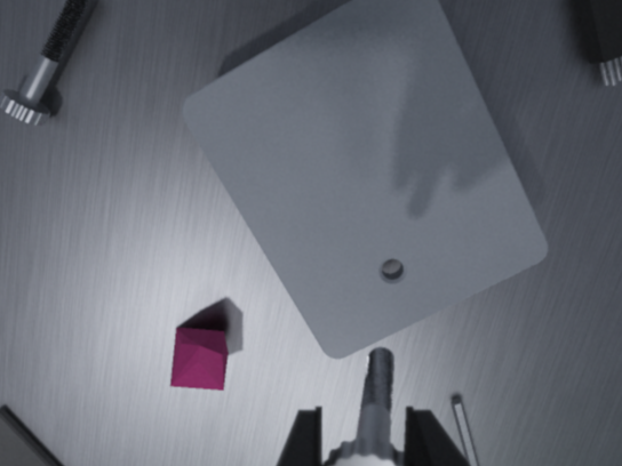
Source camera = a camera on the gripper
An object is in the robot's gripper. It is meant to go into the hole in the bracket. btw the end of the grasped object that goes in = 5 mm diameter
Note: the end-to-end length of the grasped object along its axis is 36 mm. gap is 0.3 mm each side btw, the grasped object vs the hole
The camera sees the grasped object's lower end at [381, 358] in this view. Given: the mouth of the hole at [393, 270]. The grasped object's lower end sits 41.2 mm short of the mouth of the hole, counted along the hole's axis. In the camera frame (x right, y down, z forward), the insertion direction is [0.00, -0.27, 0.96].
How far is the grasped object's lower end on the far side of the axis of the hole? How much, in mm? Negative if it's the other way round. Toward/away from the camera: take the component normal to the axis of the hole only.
1

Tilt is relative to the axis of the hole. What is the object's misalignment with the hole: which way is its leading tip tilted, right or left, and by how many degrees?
Right, 8 degrees

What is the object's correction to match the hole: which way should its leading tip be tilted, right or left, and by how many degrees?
Left, 8 degrees

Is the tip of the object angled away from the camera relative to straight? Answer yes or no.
yes

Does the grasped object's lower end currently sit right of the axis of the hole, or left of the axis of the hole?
Left

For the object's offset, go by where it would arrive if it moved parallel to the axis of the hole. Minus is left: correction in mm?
8 mm

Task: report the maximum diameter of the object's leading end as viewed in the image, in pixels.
27 px

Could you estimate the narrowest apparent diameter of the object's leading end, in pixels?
24 px

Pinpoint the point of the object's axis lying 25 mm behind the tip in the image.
[372, 443]

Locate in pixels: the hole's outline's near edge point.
[390, 260]

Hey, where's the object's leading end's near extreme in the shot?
[377, 346]

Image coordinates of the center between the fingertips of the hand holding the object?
[362, 449]

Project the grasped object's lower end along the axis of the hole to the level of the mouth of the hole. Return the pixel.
[364, 280]

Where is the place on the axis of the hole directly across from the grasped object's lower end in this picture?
[421, 344]

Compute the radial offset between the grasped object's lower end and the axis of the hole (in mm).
8 mm
